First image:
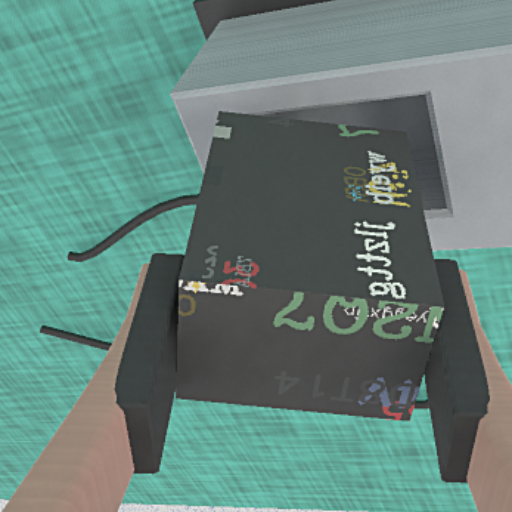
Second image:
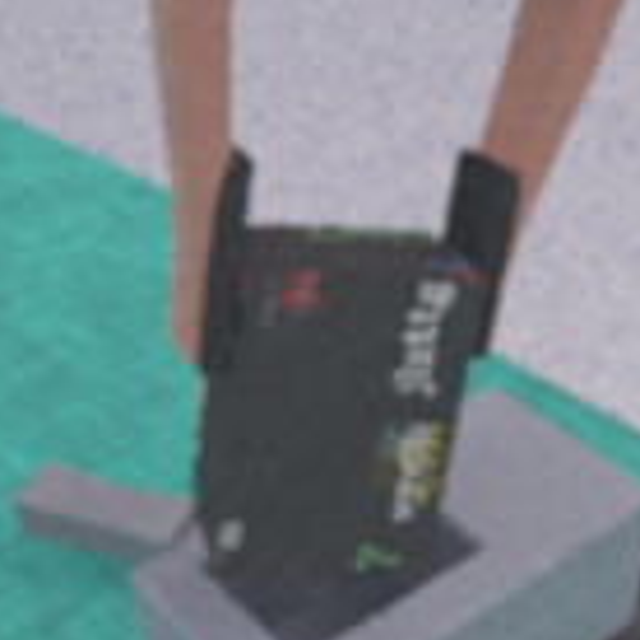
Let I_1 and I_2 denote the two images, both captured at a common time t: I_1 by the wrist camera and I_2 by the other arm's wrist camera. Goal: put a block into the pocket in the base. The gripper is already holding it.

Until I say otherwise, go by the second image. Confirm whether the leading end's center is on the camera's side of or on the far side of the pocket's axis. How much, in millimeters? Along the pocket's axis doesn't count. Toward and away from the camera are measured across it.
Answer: camera's side, 1 mm

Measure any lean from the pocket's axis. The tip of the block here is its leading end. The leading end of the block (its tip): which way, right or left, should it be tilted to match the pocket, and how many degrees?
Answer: Right, 9°

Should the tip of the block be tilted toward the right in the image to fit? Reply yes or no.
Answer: yes

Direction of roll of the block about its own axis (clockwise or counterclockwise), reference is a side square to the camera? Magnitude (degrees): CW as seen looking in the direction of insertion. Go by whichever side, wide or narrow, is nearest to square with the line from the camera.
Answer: counterclockwise, 20°

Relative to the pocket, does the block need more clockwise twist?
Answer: No.

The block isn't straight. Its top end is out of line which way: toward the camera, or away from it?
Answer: away

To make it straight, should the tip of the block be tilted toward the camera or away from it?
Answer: The tip should be tilted 10° away from the camera.

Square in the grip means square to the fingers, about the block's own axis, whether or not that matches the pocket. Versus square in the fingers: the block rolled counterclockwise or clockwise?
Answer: clockwise
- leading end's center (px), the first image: (305,173)
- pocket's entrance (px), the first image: (338,167)
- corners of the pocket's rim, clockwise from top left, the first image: (230,121), (424,97), (446,212), (268,224)
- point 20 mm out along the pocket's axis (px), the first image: (324,211)
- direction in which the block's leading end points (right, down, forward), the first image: [0.03, -0.57, 0.82]
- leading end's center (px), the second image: (306,534)
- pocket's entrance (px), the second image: (342,555)
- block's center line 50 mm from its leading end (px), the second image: (334,334)
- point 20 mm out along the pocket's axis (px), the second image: (340,490)
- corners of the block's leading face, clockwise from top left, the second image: (190,503), (384,494), (428,566), (217,581)
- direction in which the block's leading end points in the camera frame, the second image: [-0.18, 0.83, 0.53]
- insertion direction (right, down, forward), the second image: [-0.04, 0.72, 0.69]
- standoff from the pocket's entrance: 8 mm
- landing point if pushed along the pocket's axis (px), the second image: (308,558)
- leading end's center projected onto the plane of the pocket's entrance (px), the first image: (311,157)

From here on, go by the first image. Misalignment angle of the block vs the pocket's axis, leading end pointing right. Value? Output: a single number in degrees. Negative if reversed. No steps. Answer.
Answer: -10

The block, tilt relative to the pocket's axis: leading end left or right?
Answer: left

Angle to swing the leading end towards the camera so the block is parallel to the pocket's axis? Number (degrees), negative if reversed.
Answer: 9

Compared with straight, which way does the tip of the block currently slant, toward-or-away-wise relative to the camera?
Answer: Away from the camera
